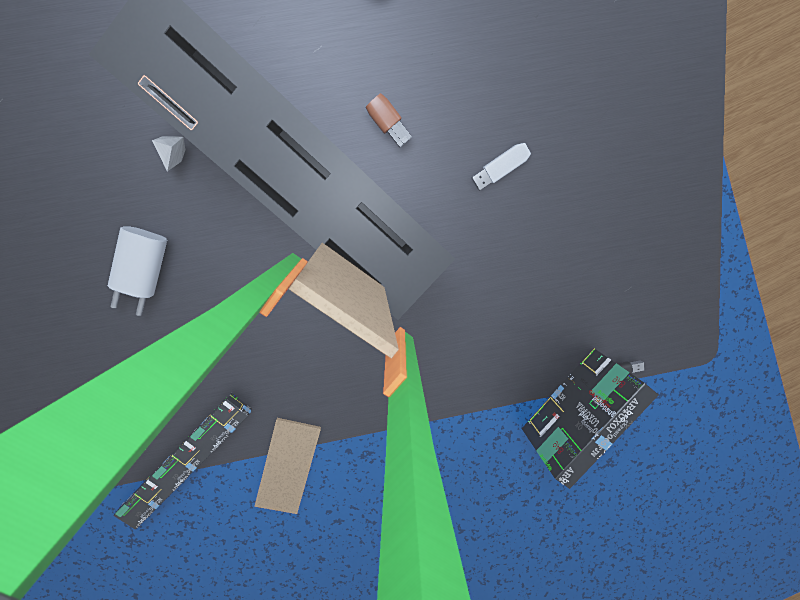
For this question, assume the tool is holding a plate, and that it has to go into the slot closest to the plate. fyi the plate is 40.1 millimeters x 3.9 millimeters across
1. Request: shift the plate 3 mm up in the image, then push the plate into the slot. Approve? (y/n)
No. That move goes the wrong way. Twist the plate 5° clockwise, as seen from its tail end. Move the plate 3 mm down in the image. Then guide it straight in.
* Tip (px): [351, 268]
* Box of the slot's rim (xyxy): [324, 238, 381, 289]
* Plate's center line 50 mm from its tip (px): [349, 289]
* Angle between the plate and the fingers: 7°
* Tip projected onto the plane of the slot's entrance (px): [352, 259]
